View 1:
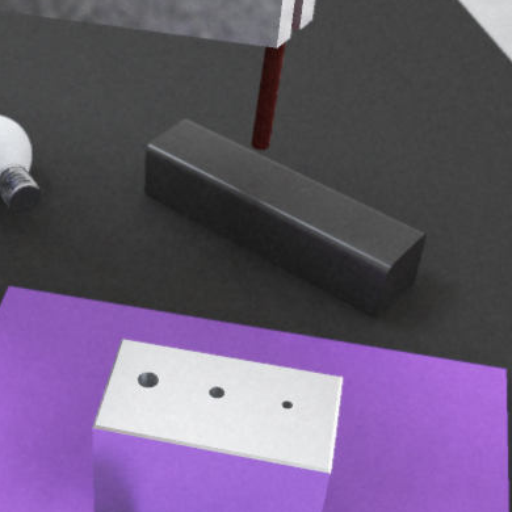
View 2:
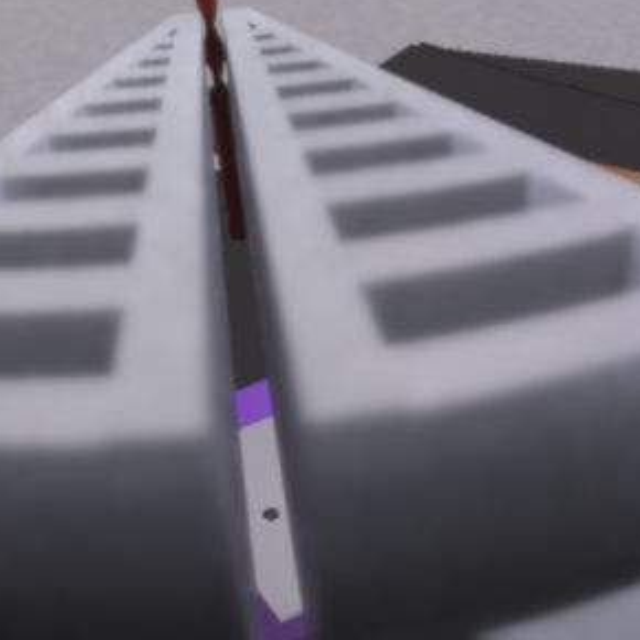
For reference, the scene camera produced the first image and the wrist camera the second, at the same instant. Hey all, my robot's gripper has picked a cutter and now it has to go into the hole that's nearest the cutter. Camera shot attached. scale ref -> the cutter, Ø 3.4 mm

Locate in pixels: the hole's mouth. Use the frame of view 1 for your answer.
(216, 392)

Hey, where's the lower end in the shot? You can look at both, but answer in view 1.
(260, 146)

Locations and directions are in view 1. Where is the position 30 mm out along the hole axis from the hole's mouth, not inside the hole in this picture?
(226, 299)

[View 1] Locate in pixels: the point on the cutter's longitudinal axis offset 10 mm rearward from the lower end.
(267, 99)

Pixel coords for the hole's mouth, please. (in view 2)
(271, 513)

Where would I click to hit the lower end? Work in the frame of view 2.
(240, 236)

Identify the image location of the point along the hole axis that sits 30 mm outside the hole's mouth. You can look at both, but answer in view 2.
(260, 425)

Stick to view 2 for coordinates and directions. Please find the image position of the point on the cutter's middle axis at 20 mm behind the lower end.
(224, 129)

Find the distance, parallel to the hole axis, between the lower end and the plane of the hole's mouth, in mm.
72.2 mm

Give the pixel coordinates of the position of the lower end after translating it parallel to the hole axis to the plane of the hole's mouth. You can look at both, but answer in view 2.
(270, 499)

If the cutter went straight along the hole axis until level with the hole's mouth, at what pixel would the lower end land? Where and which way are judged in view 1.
(231, 401)

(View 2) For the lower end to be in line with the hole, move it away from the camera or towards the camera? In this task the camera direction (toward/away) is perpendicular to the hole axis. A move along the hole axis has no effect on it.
towards

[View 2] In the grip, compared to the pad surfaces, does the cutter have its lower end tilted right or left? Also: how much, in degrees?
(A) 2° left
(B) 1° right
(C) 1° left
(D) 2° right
D

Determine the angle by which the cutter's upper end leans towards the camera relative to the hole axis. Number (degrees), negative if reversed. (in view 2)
-1

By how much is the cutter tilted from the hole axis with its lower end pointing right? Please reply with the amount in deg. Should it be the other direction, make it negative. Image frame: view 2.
2

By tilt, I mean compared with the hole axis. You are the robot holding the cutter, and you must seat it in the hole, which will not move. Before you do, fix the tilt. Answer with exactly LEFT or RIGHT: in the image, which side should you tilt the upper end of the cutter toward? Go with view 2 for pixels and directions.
RIGHT
